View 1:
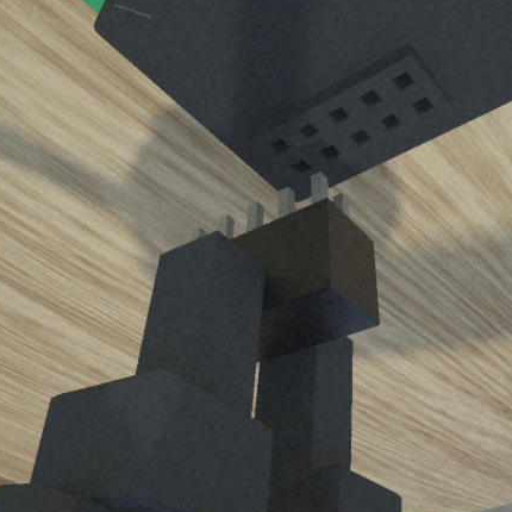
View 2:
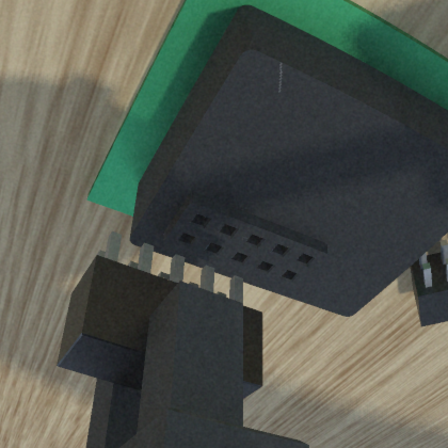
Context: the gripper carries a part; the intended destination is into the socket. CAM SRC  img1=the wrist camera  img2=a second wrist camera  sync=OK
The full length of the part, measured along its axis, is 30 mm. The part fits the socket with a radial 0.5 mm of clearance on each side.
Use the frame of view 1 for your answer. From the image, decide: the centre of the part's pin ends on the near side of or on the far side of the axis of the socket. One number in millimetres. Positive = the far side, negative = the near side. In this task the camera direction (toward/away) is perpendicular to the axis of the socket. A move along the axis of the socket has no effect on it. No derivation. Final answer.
12.9

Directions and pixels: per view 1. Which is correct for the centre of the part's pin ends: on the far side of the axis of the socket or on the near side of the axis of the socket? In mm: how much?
12.9 mm to the far side

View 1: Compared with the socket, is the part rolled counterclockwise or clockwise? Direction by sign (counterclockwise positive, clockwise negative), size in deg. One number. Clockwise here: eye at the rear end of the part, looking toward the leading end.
-2

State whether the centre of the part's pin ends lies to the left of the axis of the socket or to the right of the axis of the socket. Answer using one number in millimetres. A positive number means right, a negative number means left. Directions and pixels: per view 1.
-17.1

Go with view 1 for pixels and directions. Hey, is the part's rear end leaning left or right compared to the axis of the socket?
Right

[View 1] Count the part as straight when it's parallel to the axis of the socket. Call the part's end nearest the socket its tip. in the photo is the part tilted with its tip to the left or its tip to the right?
left

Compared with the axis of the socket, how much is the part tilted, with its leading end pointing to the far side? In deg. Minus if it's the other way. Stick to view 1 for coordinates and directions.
-2

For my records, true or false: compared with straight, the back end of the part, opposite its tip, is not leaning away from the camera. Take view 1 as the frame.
False
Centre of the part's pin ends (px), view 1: [267, 215]
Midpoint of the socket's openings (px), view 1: [349, 127]
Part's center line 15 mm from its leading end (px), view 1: [265, 274]
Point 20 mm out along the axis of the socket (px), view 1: [351, 197]
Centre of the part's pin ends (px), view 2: [170, 267]
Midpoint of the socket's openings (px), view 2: [247, 250]
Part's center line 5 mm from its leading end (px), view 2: [168, 284]
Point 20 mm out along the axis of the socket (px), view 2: [248, 311]
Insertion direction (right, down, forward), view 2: [0.09, -0.74, 0.67]
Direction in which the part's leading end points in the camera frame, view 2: [0.10, -0.77, 0.63]
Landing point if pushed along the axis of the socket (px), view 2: [174, 223]
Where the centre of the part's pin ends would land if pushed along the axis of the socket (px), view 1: [271, 166]
